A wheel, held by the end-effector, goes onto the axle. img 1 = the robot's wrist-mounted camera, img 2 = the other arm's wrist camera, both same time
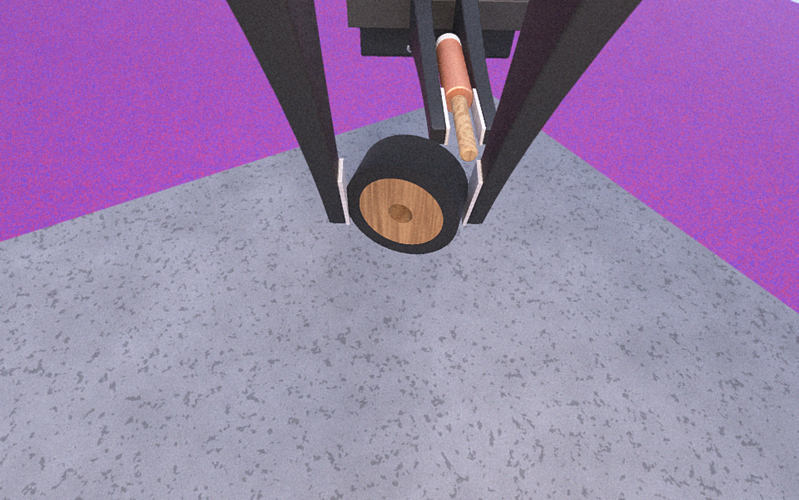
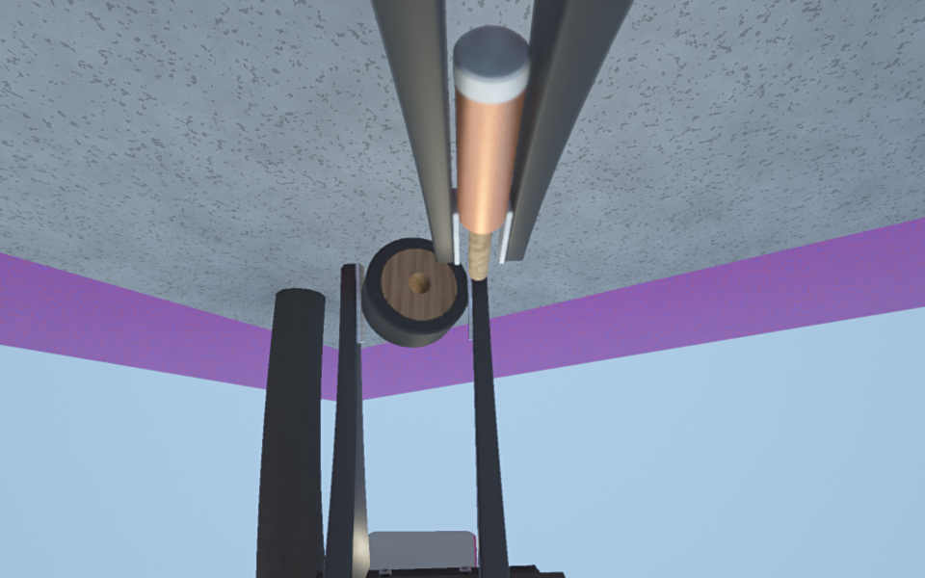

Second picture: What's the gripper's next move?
Tilt the wheel's back end 17.6 degrees right, pivoting on its leading end. Shift the wheel 21 mm right and 3 mm closer to the camera. Then push it straight on.
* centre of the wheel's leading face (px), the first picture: (414, 181)
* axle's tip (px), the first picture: (469, 155)
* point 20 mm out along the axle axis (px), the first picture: (476, 190)
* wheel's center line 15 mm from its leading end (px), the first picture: (402, 208)
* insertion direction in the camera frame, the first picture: [-0.01, -0.77, 0.64]
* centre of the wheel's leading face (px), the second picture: (419, 283)
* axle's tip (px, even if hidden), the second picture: (477, 272)
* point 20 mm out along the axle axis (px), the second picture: (476, 293)
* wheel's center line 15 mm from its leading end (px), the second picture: (411, 297)
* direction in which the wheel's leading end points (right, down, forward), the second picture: [0.30, -0.39, -0.87]
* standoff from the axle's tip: 13 mm
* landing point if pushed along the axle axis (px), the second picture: (416, 268)
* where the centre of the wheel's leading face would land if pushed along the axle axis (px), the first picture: (412, 159)
